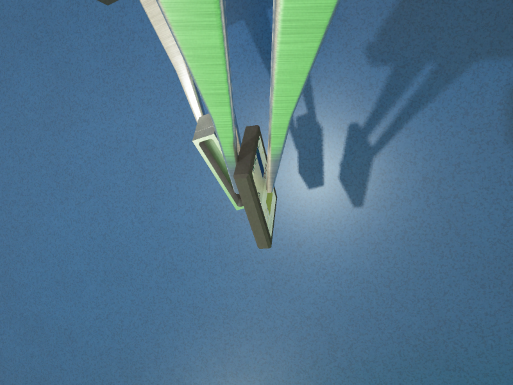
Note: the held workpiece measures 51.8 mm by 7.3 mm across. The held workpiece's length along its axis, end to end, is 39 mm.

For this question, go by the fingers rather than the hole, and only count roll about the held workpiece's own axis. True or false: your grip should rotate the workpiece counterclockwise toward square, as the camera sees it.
False

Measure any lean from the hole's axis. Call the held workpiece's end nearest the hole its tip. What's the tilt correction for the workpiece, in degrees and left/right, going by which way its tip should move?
5° left

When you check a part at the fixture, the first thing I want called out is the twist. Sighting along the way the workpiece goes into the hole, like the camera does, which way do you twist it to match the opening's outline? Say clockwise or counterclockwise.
counterclockwise

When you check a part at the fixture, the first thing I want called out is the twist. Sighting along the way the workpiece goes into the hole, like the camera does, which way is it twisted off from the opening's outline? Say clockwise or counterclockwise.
clockwise

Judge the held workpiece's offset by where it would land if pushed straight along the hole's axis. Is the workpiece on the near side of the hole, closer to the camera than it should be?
Yes

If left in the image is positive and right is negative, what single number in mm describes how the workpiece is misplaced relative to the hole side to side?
-19.9 mm
